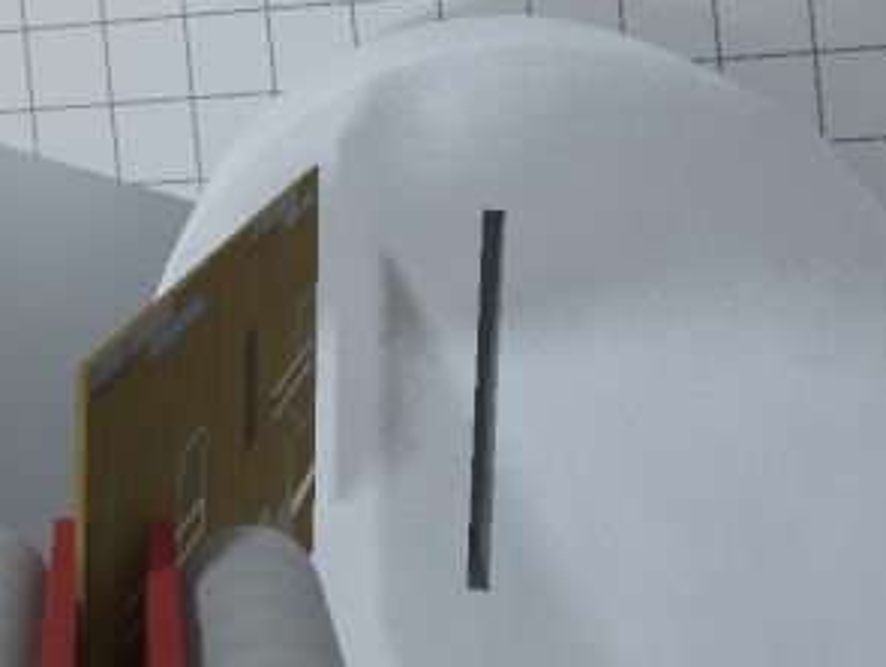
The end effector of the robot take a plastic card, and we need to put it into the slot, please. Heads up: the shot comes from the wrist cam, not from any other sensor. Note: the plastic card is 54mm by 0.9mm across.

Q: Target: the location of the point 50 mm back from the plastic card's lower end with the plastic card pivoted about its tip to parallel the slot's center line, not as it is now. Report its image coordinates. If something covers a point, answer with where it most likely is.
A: (302, 530)
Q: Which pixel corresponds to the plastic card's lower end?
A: (313, 357)
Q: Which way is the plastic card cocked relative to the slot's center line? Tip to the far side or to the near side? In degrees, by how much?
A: far side, 2 degrees
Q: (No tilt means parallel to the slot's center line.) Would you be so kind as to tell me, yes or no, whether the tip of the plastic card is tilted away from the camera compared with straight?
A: Yes
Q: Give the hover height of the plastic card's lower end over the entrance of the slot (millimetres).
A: 11.7 mm
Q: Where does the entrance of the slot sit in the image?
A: (485, 401)
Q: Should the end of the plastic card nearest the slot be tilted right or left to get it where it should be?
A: left
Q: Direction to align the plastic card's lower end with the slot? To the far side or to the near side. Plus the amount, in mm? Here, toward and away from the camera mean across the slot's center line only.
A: far side, 12.1 mm
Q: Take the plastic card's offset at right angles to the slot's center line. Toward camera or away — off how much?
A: 12.1 mm toward the camera.
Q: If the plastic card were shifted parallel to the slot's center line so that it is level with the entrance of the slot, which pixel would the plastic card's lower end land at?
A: (315, 329)
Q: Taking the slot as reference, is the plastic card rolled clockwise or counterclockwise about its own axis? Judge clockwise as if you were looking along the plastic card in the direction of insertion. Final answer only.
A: counterclockwise
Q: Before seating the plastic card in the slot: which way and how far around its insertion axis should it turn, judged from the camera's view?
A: clockwise 2°
